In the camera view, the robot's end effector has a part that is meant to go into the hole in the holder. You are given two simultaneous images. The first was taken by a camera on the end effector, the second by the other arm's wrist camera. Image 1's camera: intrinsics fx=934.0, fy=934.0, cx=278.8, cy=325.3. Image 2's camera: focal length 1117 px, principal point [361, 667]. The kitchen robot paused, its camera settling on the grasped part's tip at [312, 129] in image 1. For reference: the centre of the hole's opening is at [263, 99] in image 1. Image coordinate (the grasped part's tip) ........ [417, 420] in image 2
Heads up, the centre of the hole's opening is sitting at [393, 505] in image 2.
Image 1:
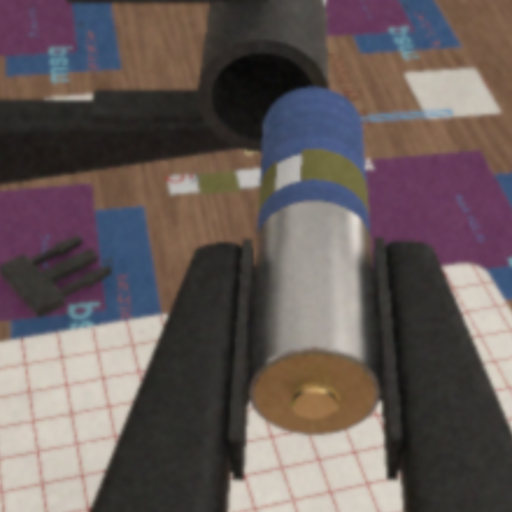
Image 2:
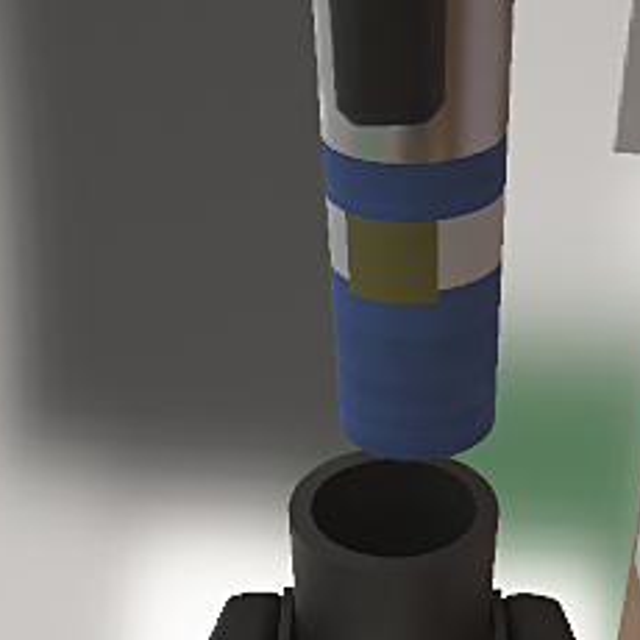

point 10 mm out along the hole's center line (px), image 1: [261, 140]
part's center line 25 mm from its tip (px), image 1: [313, 242]
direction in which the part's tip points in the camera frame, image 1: [0.02, -0.71, 0.70]
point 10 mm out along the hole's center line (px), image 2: [394, 409]
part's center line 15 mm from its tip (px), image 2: [415, 264]
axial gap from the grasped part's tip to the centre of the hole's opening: 5 mm
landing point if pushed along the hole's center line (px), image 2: [416, 461]
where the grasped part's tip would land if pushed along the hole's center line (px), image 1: [312, 111]
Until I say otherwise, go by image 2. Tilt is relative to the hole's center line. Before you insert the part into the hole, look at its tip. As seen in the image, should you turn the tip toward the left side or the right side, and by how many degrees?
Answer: The left side, 2 degrees
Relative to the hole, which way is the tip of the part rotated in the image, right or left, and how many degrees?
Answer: Right, 2 degrees
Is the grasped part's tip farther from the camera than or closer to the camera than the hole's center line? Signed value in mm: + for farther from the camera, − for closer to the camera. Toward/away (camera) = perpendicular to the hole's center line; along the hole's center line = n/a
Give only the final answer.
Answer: +7
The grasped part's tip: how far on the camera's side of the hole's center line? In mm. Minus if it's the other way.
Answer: -7
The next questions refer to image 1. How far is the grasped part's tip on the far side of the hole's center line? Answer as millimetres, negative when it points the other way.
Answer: +2
